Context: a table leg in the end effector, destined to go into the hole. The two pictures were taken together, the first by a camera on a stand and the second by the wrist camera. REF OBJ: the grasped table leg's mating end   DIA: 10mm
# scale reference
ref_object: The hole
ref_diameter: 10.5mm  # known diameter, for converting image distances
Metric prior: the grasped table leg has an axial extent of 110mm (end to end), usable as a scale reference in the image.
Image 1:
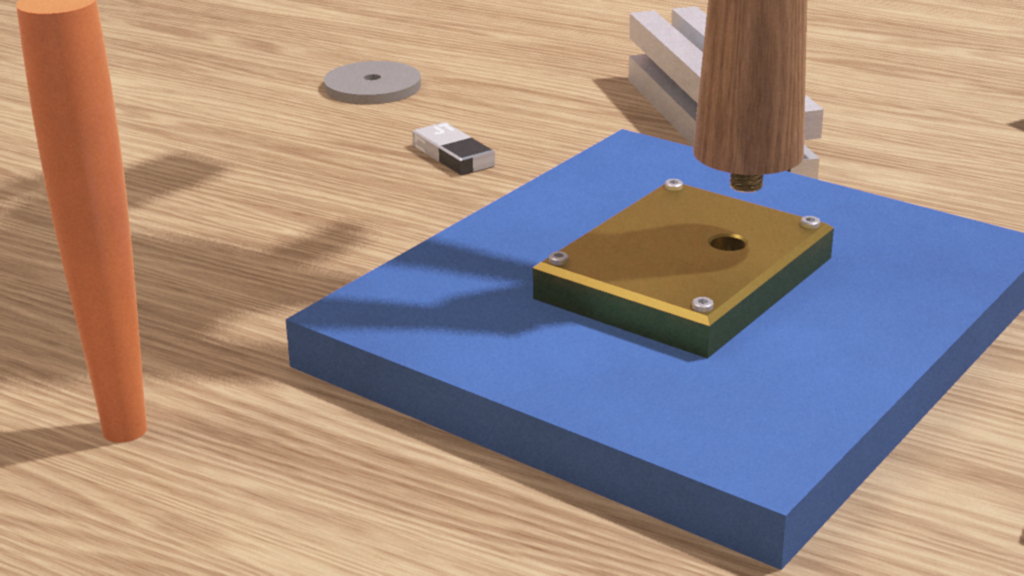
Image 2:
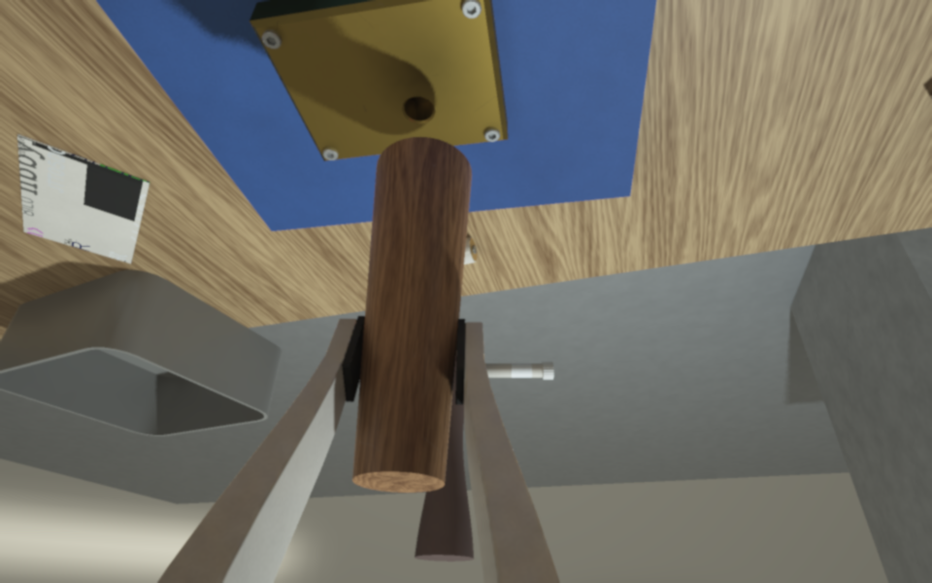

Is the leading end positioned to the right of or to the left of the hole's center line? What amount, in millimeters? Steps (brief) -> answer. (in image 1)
Leading end at [746, 186], hole at [728, 242]
Gap along the axis ≈ 18.0 mm
Pushed straight in, it lands at [742, 241]
Its miss has a component of 14.6 px to the right
Scale that way ≈ 3.37 px/mm
Offset = 14.6 / 3.37 = 4.3 mm
Final answer: 4.3 mm right

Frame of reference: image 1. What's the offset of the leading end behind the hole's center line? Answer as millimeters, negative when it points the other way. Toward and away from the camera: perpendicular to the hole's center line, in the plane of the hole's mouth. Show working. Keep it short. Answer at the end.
Image 1: leading end at [746, 186], hole at [728, 242]
Image 2: leading end at [426, 151], hole at [418, 110]
Let g be the gap along the axis, d the offset away from image 1's camera, and s the offset to the right in image 1
s ≈ 4.3 mm
In image 1 it looks 16.7 mm out along the axis: 0.9 g + 0.44 d = 16.7
In image 2 it looks 13.0 mm out along the axis: 0.63 g - 0.56 d + 0.53 s = 13.0
Solving: g = 18.0 mm, d = 1.1 mm
Final answer: 1.1

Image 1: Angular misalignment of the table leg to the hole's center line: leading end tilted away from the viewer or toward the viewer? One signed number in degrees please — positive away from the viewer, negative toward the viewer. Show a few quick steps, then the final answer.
If it were straight, the table leg would be seen about 66° from end-on
It's seen about 66° from end-on
Its tail end leans 66 - 66 = 0°
Final answer: 0
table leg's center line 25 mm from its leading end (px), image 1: [751, 106]
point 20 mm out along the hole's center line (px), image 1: [731, 180]
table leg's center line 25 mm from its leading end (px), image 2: [421, 206]
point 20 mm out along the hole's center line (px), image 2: [414, 149]
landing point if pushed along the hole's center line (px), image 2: [429, 116]
